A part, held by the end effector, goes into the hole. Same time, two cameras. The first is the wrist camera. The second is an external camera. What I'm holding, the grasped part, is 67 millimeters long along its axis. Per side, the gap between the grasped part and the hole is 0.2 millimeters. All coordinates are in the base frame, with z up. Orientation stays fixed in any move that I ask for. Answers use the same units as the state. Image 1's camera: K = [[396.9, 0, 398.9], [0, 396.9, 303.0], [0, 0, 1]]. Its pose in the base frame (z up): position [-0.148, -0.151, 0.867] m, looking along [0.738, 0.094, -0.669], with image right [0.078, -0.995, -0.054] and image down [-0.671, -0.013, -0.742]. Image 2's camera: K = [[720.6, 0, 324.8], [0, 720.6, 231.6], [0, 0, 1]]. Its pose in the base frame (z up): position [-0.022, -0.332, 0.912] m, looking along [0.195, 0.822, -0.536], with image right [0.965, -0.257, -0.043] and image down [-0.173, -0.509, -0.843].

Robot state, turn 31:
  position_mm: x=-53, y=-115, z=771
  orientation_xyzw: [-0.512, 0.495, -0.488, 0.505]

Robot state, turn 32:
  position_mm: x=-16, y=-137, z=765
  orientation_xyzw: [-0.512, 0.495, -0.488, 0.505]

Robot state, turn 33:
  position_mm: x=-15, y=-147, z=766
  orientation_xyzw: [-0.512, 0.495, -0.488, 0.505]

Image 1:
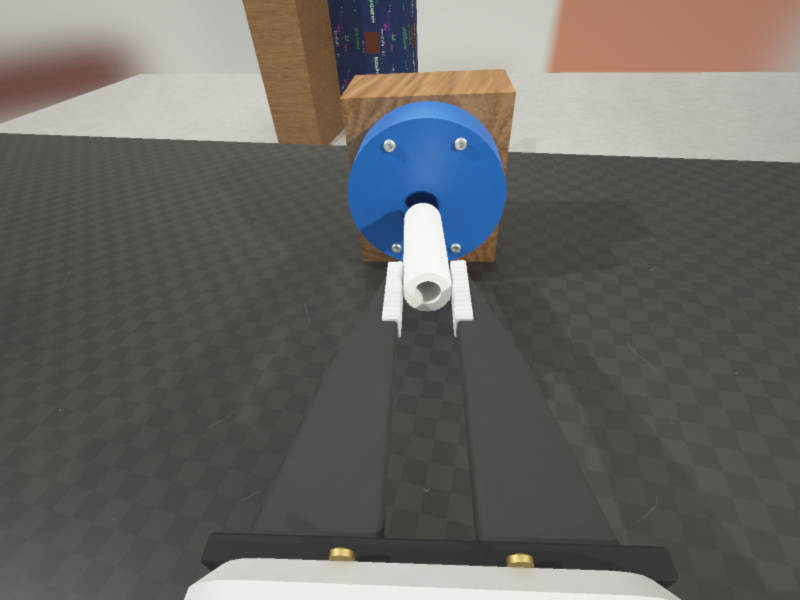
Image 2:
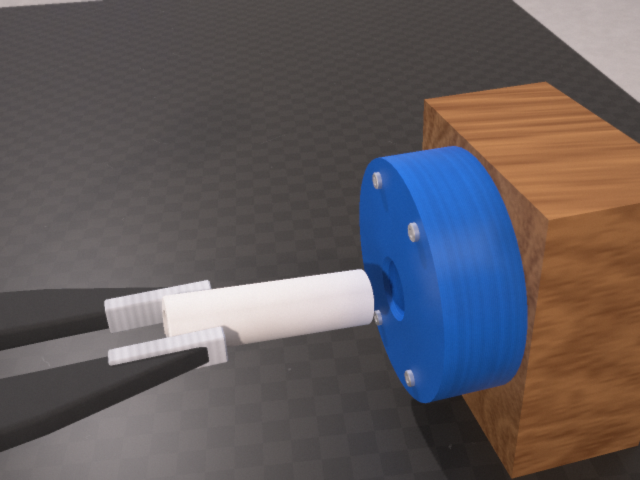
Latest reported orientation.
[-0.512, 0.495, -0.488, 0.505]
